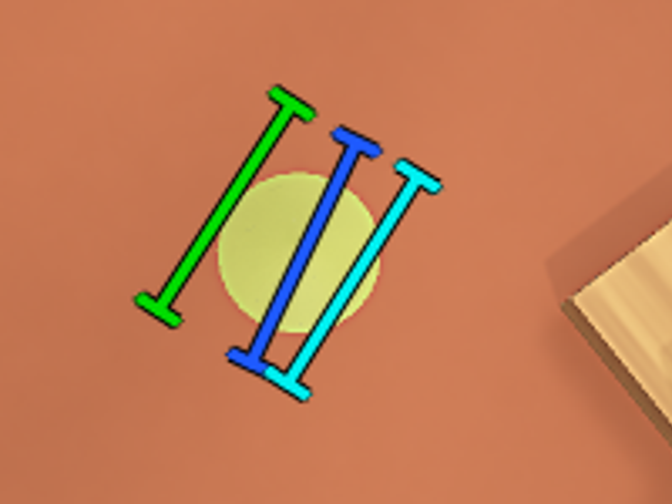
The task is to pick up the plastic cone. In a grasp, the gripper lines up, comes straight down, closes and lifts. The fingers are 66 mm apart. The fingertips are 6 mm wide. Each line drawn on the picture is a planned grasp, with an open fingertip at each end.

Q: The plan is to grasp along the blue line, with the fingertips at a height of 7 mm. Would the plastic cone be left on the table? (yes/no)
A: yes
